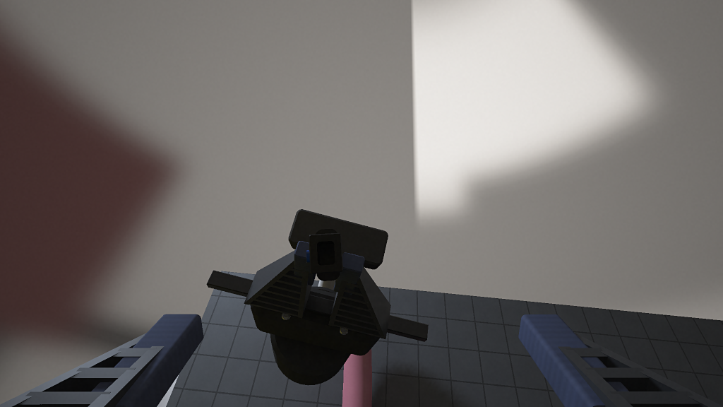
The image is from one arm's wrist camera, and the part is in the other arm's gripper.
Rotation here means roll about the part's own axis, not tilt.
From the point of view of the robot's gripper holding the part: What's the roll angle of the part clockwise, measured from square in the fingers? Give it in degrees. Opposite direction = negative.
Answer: 18
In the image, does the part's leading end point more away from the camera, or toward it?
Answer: Toward
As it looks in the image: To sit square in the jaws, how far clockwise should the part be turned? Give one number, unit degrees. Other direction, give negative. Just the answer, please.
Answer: 18
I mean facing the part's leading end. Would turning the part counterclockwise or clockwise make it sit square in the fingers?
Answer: Clockwise
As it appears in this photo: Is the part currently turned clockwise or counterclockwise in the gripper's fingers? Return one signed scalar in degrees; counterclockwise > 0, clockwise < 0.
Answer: 18
